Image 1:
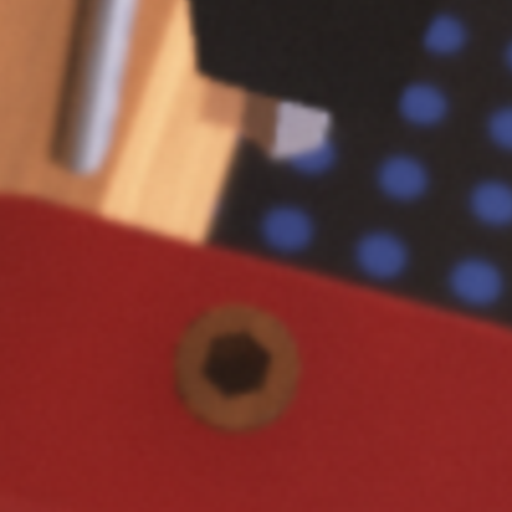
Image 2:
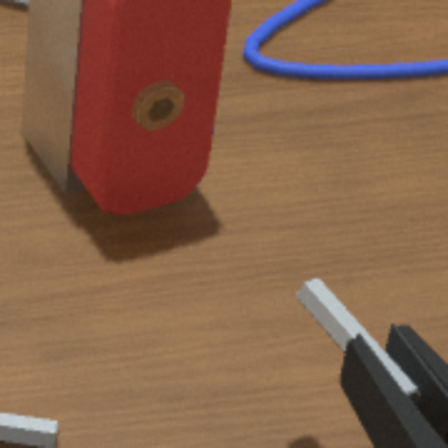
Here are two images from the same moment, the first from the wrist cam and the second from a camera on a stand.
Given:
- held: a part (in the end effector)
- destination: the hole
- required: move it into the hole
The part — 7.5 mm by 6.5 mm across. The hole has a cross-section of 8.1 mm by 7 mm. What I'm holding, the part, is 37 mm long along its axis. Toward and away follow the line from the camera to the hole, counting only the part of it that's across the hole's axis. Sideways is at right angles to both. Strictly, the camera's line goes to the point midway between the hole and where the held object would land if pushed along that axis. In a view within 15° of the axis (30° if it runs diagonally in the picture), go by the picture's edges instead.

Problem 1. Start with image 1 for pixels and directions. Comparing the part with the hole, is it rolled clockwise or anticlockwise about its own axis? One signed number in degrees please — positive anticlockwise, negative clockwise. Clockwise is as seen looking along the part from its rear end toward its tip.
0
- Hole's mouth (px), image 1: [236, 364]
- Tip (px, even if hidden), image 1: [285, 118]
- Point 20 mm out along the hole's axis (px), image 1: [243, 306]
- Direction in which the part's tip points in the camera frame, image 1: [0.01, 0.38, 0.93]
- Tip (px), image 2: [308, 289]
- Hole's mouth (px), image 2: [161, 109]
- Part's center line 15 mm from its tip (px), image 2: [347, 333]
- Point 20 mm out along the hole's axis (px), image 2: [200, 158]
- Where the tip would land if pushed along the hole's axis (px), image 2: [161, 104]
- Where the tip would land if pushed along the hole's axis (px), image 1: [251, 366]
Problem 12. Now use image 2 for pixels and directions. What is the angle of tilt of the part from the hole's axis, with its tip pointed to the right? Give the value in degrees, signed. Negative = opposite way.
-2
